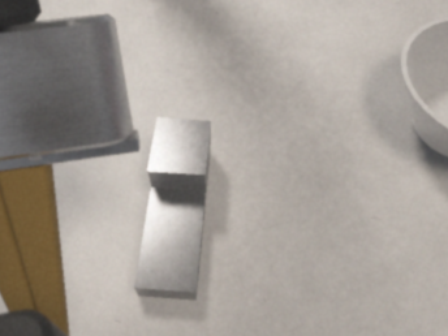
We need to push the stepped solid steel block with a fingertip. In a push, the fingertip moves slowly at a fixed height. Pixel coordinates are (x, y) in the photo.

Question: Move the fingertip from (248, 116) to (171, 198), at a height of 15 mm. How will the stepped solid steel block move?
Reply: It slides, and turns counterclockwise by about 30° (seen from above).
